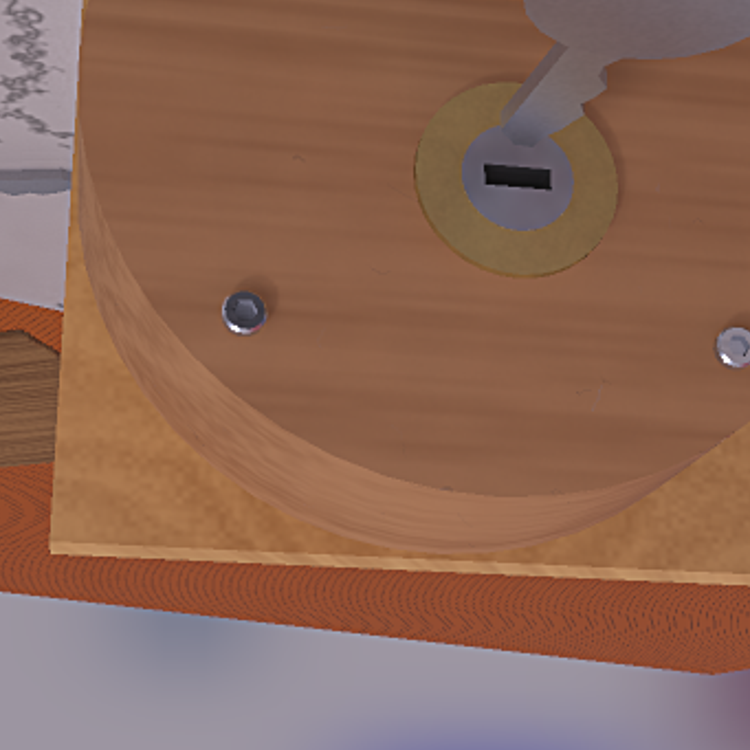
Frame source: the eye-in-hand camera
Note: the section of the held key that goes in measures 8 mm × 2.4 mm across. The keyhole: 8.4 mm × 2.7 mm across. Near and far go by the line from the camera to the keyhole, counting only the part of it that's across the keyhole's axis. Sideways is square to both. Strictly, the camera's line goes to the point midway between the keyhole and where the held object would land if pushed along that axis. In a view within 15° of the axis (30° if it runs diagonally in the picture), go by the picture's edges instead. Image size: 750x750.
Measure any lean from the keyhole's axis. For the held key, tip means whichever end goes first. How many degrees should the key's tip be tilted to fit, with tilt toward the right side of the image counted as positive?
6°

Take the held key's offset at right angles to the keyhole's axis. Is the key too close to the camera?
No.

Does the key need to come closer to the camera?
Yes.

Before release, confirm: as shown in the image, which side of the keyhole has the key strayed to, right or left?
Left

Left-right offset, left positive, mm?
1.9 mm

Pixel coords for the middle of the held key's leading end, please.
(522, 136)

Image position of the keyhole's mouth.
(517, 177)

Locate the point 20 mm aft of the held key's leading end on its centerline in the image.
(592, 55)

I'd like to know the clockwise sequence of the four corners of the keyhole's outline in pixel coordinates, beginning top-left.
(484, 163), (551, 169), (551, 190), (484, 184)

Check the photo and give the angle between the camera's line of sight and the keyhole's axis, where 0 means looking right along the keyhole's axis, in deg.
29

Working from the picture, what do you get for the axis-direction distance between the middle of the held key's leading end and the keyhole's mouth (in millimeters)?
3.3

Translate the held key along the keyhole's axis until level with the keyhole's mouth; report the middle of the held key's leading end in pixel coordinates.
(515, 149)
